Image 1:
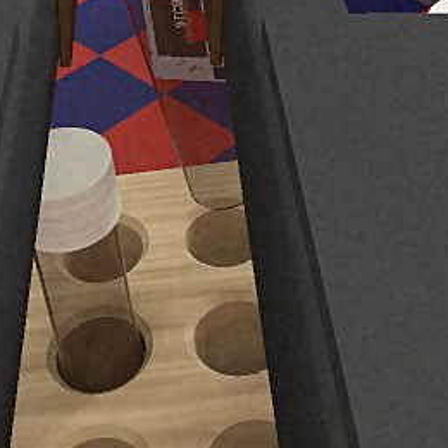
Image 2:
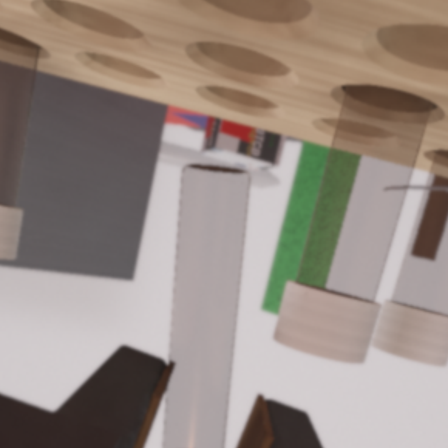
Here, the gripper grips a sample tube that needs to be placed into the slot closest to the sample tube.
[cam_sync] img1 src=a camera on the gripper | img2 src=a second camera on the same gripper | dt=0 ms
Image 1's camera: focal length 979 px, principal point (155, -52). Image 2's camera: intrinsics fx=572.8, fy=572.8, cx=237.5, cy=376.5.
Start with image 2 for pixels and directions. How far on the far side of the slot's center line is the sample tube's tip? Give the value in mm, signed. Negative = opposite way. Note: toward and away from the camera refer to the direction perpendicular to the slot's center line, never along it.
-2.5
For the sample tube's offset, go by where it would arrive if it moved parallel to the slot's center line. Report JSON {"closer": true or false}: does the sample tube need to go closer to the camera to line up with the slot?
{"closer": false}
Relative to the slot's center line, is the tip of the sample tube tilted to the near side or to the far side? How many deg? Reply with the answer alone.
0°
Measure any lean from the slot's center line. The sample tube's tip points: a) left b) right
a
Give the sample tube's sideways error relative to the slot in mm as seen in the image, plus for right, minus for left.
-1.7 mm
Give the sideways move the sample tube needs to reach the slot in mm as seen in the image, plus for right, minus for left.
+1.7 mm
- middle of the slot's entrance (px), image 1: (224, 231)
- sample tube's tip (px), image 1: (227, 185)
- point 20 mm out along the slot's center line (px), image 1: (213, 148)
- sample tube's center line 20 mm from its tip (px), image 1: (200, 98)
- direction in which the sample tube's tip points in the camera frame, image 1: [0.27, 0.86, 0.44]
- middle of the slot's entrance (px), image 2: (240, 102)
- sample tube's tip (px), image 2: (216, 168)
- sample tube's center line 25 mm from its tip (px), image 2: (206, 295)
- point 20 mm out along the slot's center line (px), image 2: (217, 205)
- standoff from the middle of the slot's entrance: 13.4 mm
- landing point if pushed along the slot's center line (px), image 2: (232, 97)
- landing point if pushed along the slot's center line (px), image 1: (234, 239)
